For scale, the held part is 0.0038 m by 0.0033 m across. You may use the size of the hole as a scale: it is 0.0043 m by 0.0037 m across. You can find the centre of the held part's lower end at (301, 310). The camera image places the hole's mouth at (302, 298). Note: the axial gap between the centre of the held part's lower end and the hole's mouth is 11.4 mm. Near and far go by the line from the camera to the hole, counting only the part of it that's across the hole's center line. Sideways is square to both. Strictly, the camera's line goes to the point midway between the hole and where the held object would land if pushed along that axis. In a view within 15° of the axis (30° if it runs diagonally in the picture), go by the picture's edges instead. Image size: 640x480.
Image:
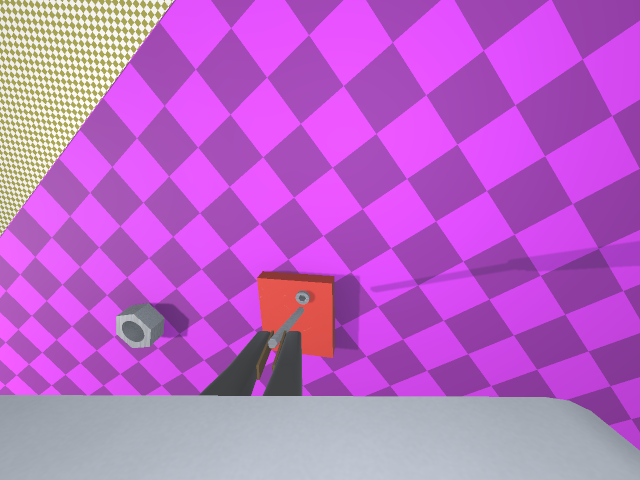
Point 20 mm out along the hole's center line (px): (292, 319)
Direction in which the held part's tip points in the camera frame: [0.14, 0.00, 0.99]
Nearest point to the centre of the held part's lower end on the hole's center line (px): (296, 309)
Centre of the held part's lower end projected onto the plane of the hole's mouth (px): (306, 298)

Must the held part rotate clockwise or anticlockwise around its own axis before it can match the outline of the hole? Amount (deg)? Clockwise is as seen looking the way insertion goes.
Hard to tell from this view: probably between 15 degrees clockwise and 26 degrees anticlockwise. A closer look or another angle would help.

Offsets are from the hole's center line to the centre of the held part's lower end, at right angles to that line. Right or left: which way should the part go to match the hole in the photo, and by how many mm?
Left, 2.1 mm

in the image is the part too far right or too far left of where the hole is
too far right

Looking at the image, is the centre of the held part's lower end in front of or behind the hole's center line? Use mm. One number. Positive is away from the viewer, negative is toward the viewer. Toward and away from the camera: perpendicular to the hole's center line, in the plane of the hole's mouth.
-0.9

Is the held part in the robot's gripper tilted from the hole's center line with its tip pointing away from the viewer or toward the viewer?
Away

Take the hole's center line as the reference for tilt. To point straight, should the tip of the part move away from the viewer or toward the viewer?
toward

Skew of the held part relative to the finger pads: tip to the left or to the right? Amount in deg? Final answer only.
6 degrees right
